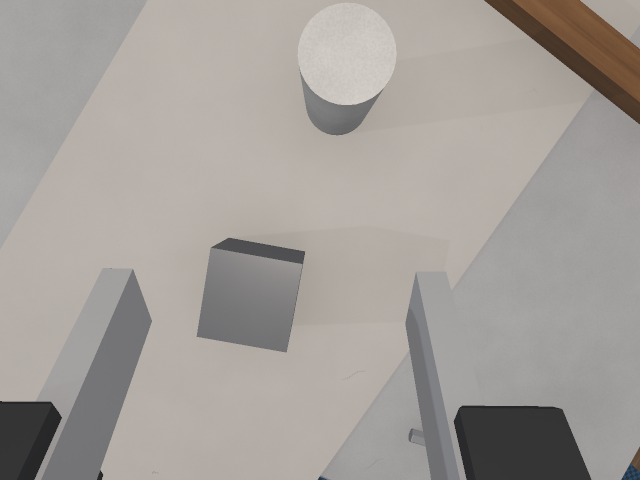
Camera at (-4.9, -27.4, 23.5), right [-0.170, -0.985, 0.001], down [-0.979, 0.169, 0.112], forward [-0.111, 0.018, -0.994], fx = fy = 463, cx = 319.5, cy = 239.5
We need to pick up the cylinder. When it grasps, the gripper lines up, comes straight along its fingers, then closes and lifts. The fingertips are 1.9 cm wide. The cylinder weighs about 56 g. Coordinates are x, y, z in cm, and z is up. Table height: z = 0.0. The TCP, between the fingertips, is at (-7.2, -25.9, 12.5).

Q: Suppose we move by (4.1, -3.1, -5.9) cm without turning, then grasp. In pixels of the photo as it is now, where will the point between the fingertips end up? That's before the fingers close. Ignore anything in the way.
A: (357, 130)

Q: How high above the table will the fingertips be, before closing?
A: 6.6 cm

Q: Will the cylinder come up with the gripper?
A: No.

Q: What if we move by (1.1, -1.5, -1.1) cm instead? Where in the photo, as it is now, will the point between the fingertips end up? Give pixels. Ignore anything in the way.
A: (330, 231)

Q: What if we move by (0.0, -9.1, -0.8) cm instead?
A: (631, 226)
